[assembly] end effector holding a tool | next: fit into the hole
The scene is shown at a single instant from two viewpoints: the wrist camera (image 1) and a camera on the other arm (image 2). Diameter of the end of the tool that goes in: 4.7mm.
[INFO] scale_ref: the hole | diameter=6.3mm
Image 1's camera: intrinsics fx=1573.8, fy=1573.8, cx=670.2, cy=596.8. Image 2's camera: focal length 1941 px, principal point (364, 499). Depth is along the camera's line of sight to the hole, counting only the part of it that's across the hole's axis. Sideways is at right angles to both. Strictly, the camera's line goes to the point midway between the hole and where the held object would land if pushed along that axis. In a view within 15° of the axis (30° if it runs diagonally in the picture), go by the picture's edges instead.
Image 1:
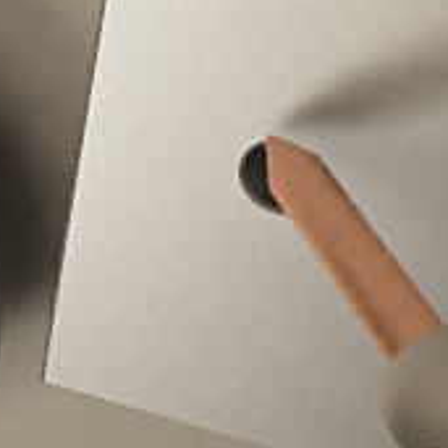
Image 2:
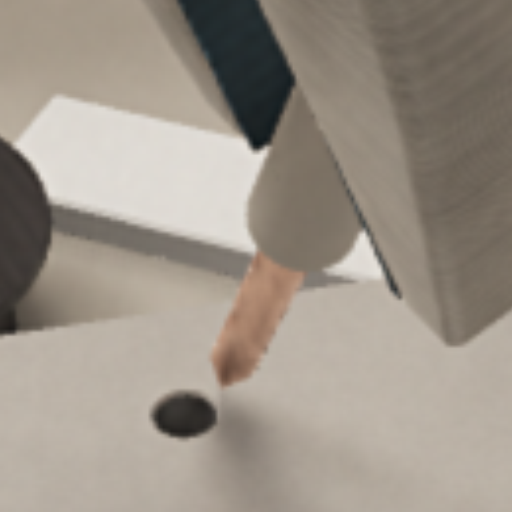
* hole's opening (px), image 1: (281, 178)
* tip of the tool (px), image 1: (269, 138)
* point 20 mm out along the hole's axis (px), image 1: (236, 310)
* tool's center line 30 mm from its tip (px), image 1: (406, 329)
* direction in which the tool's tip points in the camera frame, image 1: [-0.47, -0.62, 0.62]
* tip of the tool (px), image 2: (222, 385)
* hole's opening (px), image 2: (185, 413)
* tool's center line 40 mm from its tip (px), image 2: (309, 205)
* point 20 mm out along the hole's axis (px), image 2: (171, 260)
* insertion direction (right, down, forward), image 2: [0.00, 0.68, 0.73]
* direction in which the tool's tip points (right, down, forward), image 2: [-0.25, 0.32, 0.92]
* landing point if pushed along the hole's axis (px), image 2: (222, 396)
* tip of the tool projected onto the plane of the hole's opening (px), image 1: (273, 129)
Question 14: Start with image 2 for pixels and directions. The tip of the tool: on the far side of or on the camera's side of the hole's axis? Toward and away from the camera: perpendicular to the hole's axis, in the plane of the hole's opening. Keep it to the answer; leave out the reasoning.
far side
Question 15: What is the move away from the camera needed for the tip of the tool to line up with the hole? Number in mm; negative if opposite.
-2.1
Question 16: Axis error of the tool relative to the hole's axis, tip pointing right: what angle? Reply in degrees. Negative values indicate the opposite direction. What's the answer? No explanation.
-11
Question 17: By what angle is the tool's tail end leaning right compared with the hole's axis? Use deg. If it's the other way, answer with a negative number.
+11
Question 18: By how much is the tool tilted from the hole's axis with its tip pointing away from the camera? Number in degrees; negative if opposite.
+25
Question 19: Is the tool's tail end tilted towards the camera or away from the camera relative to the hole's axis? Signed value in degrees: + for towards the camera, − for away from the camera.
+25
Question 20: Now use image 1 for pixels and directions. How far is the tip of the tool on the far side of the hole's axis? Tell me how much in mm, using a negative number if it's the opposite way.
-4.0
